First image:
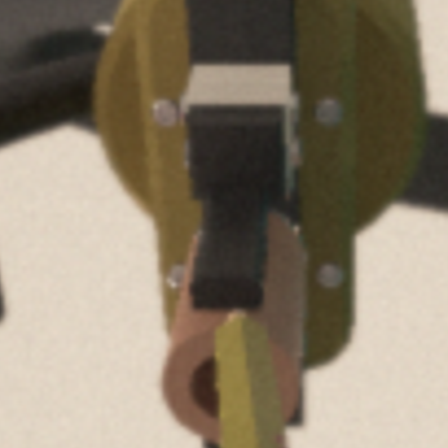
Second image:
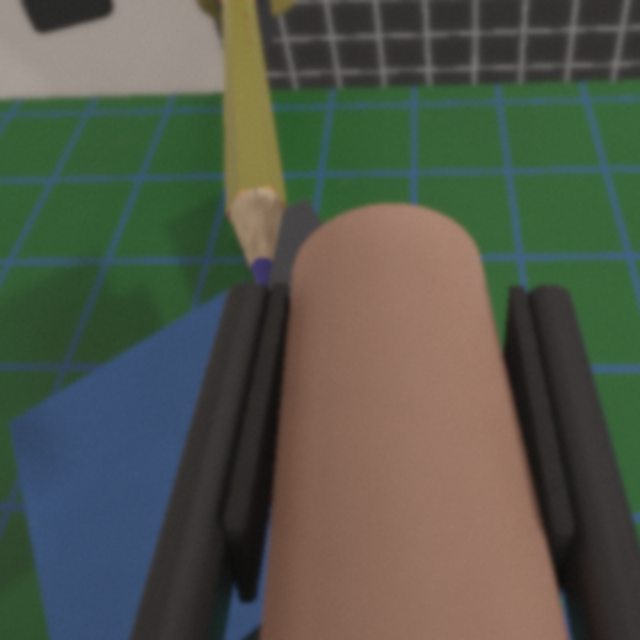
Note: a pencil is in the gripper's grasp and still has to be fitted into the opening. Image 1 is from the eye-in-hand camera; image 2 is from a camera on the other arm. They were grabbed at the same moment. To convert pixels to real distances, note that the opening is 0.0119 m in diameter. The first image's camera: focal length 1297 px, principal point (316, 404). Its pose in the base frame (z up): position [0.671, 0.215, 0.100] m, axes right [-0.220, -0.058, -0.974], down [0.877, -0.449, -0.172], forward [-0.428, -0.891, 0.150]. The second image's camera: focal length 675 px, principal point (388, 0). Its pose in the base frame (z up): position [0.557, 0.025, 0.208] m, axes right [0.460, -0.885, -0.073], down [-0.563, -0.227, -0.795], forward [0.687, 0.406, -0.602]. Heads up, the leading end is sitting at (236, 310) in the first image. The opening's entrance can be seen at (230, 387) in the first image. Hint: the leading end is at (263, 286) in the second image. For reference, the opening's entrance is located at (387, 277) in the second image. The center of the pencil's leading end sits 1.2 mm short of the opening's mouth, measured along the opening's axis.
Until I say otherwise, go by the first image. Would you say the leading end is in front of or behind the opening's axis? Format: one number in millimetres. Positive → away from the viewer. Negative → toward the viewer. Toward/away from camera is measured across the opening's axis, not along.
-13.6
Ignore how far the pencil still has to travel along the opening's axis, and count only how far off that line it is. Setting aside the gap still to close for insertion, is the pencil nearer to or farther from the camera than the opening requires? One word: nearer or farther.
nearer
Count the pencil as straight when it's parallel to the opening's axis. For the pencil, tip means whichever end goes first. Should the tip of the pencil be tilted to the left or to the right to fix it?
The tip should be tilted to the right.
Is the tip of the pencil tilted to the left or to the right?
The tip is tilted to the left.
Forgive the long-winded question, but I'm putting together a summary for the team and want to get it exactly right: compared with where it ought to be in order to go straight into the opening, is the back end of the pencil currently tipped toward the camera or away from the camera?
Toward
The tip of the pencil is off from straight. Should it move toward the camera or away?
toward
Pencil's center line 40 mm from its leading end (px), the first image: (250, 418)
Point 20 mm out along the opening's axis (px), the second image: (378, 158)
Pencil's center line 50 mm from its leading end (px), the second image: (246, 89)
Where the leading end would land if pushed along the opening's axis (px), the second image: (262, 295)
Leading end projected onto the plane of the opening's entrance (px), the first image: (237, 306)
